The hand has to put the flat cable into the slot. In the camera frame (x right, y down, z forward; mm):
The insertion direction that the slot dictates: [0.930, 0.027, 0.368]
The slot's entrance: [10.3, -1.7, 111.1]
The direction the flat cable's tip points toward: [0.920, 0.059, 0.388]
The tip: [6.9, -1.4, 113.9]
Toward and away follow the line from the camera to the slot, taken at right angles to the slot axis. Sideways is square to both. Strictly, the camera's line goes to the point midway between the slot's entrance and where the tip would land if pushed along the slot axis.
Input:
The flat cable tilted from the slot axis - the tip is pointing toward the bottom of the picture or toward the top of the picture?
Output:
down
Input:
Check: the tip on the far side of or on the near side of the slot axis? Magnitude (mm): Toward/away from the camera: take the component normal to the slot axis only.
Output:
far side, 3.8 mm
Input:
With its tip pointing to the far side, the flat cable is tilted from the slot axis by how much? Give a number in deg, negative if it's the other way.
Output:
+1
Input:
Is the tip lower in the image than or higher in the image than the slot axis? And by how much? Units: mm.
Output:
lower, 0.4 mm
